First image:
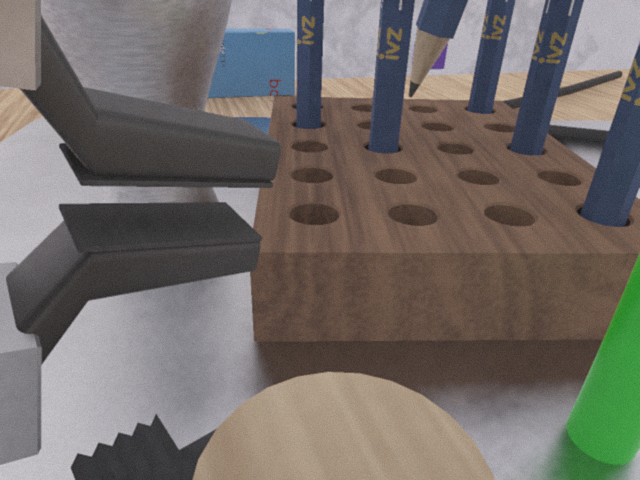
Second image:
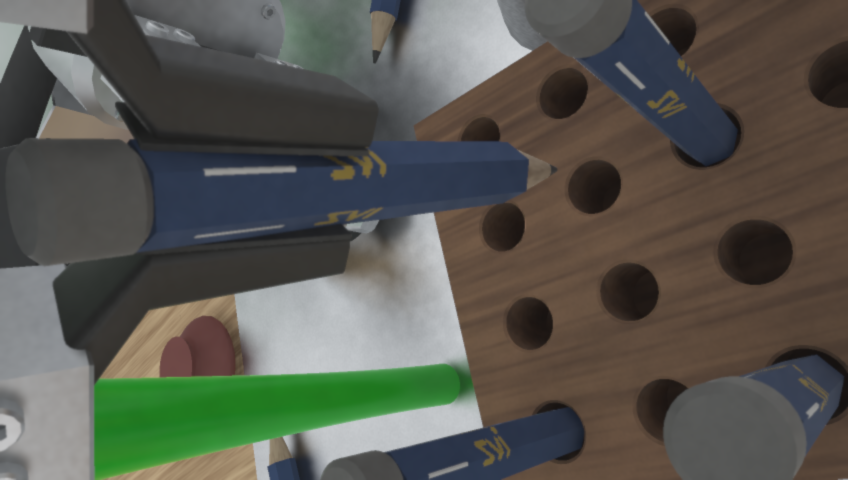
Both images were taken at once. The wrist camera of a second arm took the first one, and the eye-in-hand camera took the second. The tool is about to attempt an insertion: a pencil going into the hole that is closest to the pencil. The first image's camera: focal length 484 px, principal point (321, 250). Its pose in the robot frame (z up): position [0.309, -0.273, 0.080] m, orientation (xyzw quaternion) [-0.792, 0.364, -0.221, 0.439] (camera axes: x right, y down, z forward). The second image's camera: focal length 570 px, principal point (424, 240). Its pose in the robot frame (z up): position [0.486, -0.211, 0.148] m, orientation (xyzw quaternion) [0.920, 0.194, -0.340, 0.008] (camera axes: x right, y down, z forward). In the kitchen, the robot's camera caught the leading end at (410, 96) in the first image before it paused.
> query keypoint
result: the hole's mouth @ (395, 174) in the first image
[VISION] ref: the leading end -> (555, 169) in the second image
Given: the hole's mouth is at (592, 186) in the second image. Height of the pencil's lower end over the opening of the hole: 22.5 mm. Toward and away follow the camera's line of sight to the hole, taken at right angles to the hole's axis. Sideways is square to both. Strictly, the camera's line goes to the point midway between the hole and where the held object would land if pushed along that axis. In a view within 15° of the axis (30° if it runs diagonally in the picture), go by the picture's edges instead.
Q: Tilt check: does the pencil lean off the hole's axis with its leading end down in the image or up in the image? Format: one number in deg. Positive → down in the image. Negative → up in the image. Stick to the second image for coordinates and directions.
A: -13

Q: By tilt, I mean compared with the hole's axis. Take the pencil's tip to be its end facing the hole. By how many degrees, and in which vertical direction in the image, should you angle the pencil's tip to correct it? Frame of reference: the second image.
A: 13° down

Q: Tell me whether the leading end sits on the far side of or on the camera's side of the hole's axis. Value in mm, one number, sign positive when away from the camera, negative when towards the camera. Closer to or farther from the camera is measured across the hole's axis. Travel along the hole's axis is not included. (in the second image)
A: -2

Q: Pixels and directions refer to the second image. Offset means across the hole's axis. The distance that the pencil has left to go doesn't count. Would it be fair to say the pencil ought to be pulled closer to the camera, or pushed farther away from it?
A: pushed

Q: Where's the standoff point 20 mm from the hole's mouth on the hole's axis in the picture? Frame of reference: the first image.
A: (403, 107)

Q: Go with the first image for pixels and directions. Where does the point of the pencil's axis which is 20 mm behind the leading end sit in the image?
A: (437, 21)

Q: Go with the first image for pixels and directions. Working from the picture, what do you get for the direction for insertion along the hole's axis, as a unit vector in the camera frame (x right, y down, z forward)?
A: [-0.03, 0.85, 0.52]

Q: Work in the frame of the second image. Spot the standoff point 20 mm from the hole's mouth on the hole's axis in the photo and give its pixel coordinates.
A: (552, 167)

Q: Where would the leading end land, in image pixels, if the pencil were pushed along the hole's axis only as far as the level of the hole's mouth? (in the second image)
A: (600, 190)

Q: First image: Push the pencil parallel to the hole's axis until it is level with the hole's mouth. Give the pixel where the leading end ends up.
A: (400, 173)
